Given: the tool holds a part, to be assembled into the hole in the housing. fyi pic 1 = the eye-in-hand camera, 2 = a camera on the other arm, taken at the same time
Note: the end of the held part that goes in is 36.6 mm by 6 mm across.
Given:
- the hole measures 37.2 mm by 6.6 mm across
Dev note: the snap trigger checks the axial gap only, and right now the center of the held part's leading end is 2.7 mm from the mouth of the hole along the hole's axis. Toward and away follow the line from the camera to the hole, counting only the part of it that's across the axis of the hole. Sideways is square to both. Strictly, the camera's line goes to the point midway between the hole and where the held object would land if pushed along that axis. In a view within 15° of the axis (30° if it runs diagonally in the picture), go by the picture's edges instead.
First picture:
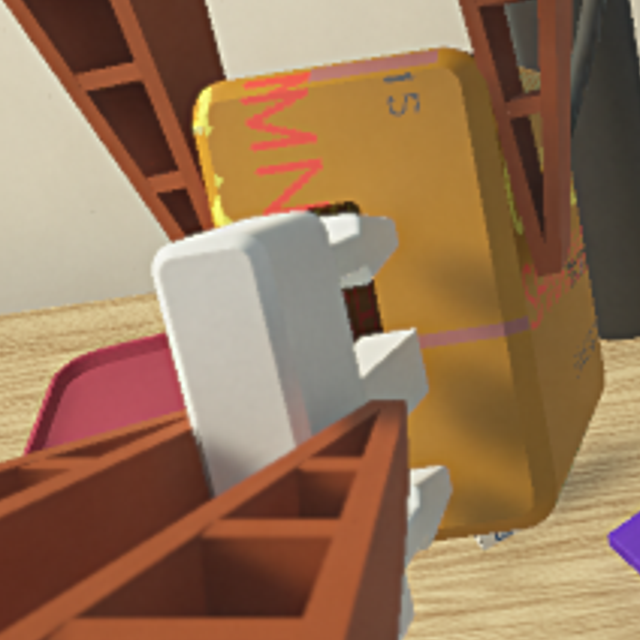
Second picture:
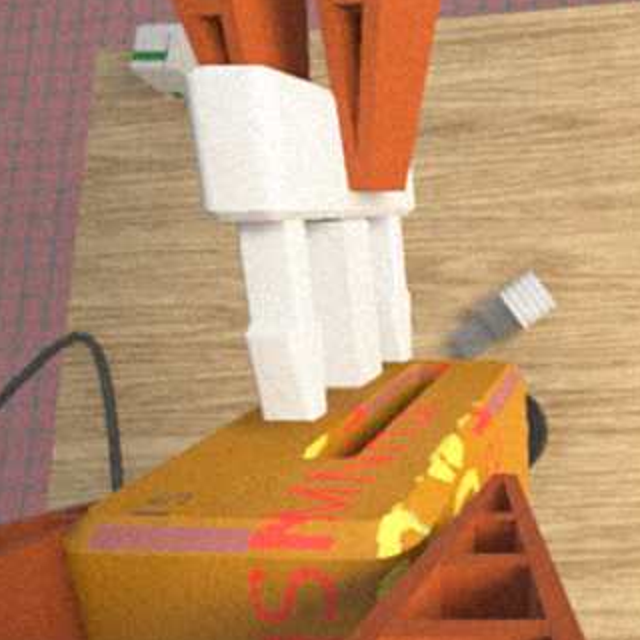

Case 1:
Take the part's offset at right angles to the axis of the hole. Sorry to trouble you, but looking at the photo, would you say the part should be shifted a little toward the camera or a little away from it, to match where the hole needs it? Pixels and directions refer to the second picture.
toward
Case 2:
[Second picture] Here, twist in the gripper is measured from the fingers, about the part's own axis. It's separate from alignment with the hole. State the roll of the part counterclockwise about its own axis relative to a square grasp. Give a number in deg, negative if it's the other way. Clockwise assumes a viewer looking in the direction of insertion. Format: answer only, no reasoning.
10
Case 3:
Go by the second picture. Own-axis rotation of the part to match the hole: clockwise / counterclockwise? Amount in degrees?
Clockwise, 1°
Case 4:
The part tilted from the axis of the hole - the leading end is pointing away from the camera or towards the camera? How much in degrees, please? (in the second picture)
Towards, 3°
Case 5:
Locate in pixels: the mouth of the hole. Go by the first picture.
(360, 362)
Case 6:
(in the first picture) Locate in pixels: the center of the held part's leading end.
(397, 362)
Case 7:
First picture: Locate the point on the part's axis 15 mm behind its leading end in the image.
(353, 405)
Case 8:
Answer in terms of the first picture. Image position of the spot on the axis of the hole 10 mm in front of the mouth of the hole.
(327, 384)
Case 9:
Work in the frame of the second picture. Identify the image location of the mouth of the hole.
(389, 401)
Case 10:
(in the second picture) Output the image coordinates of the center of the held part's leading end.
(350, 382)
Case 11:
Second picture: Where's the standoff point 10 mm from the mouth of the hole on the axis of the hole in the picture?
(381, 330)
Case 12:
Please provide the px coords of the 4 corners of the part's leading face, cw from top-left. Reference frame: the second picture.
(260, 420), (375, 355), (412, 355), (313, 420)
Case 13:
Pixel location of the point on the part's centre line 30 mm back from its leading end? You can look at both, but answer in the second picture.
(325, 150)
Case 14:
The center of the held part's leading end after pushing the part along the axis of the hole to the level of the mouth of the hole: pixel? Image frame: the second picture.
(352, 401)
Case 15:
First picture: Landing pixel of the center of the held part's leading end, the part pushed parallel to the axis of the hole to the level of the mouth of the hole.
(405, 357)
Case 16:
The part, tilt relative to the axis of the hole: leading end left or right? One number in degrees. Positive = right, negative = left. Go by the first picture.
-1
